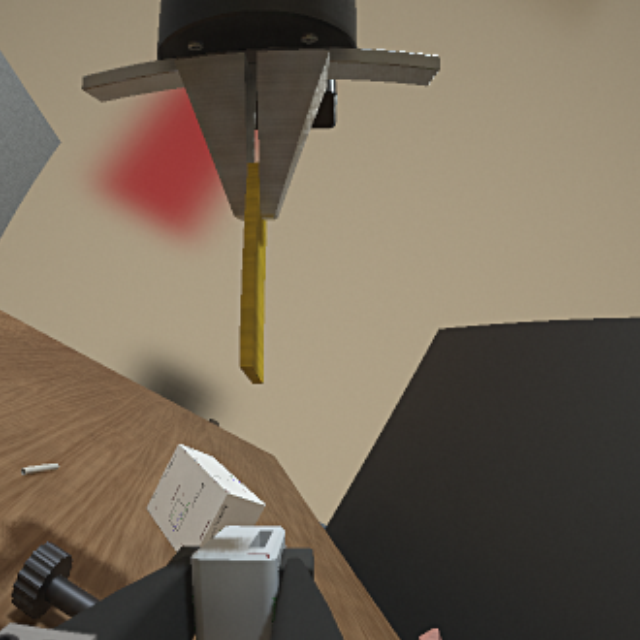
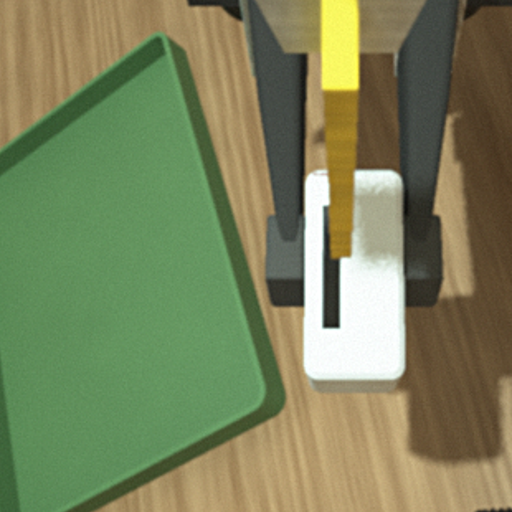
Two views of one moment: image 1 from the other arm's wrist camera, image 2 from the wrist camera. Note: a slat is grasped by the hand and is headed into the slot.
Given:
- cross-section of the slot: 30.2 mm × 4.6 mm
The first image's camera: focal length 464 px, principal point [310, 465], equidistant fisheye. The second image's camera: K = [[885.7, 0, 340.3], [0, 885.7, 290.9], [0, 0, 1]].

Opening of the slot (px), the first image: [261, 538]
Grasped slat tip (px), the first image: [252, 376]
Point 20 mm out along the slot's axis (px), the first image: [261, 473]
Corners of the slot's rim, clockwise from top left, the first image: [259, 530], [273, 530], [264, 548], [247, 547]
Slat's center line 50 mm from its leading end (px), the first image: [256, 227]
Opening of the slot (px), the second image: [331, 266]
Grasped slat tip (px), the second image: [341, 180]
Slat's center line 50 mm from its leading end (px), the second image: [340, 40]
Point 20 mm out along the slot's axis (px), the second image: [330, 241]
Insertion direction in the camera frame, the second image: [0.00, 0.23, 0.97]
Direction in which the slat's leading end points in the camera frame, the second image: [0.00, 0.23, 0.97]
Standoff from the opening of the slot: 49 mm
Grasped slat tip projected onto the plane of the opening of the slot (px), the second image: [341, 253]
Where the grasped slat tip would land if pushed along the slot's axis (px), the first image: [252, 540]

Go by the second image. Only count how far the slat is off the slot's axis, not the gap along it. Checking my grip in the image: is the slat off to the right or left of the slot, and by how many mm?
Right, 3 mm

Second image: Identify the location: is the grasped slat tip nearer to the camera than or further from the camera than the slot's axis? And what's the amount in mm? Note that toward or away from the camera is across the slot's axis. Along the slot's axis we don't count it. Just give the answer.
Further, 3 mm
